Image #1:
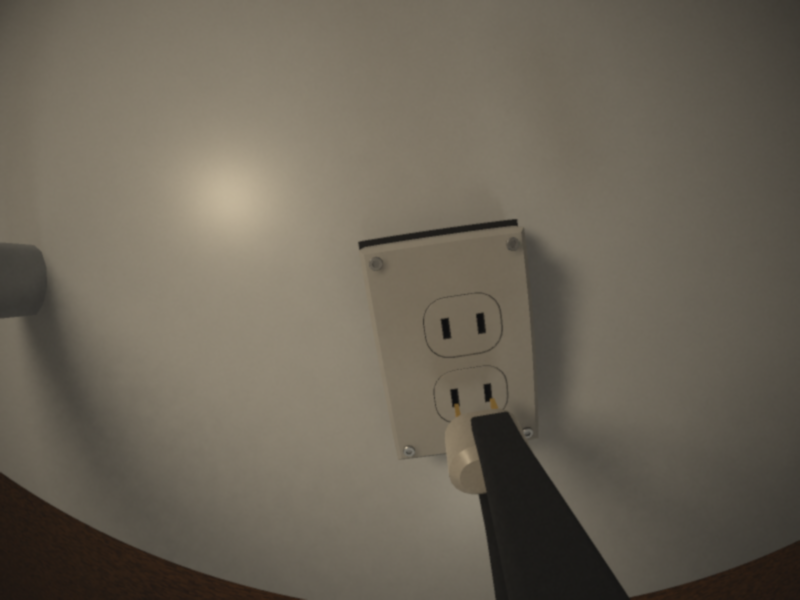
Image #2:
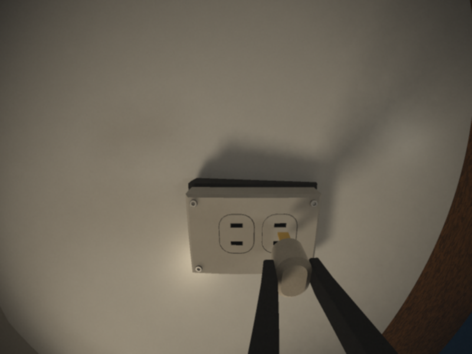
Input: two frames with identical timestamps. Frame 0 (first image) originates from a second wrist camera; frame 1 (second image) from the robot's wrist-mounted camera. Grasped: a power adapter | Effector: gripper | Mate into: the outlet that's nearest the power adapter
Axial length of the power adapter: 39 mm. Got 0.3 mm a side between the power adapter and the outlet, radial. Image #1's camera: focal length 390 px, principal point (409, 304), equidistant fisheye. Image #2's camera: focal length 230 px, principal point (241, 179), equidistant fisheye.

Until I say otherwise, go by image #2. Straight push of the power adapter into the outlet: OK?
Yes. It's lined up and straight, so guide it straight in.

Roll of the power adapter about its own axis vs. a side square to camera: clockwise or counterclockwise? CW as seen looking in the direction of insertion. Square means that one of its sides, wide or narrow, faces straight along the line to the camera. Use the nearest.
Clockwise
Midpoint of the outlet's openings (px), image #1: (471, 395)
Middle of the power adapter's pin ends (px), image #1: (474, 408)
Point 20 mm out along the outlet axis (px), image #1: (479, 420)
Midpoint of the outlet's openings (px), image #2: (279, 234)
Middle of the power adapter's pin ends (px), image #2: (282, 242)
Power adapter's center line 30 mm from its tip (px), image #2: (290, 270)
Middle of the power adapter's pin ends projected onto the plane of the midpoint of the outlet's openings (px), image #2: (279, 234)
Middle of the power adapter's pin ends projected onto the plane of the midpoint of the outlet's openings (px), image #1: (470, 395)
